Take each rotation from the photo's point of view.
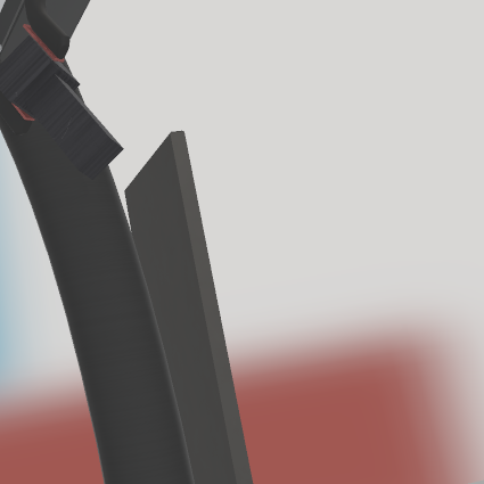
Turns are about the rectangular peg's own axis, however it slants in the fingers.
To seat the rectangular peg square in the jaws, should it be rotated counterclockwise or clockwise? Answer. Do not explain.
Counterclockwise
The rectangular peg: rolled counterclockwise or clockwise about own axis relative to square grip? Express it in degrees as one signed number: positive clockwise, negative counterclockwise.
24
